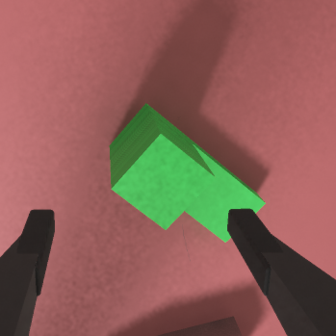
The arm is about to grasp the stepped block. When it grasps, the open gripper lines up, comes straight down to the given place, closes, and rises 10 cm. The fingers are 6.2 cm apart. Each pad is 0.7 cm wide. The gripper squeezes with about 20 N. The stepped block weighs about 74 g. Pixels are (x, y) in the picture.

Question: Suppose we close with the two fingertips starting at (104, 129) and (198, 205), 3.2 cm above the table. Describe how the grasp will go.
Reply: It's held firmly, and lifts cleanly.
